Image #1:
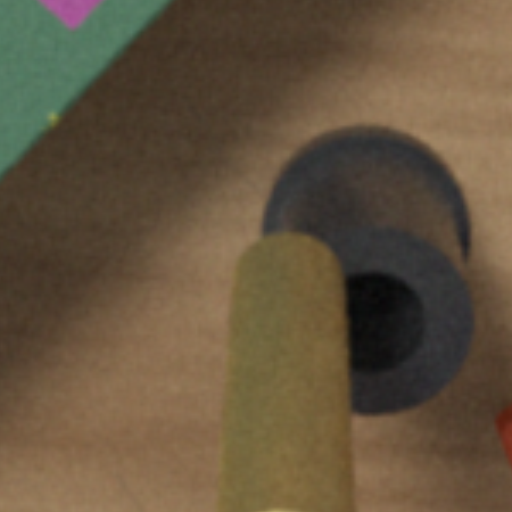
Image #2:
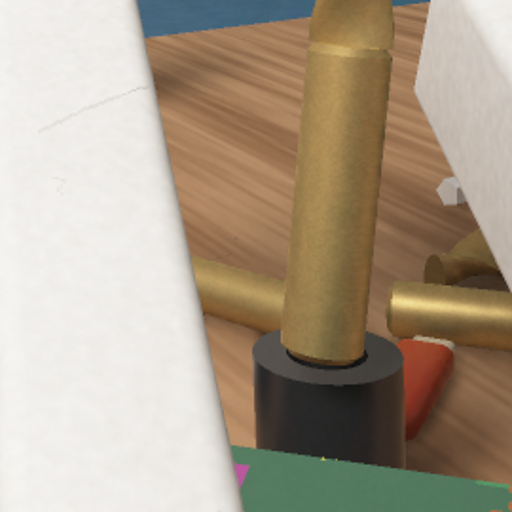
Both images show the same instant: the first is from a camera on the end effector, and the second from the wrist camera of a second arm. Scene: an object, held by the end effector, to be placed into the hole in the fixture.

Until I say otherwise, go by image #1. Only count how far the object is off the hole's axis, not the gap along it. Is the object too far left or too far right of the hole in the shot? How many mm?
Left, 9.0 mm
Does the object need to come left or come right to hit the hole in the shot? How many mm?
Right, 9.0 mm
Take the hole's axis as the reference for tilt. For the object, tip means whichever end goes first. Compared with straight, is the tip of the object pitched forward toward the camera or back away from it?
The tip is pitched forward toward the camera.
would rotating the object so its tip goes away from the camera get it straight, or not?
yes
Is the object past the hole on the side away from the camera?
No
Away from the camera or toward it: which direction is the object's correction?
Away from the camera.
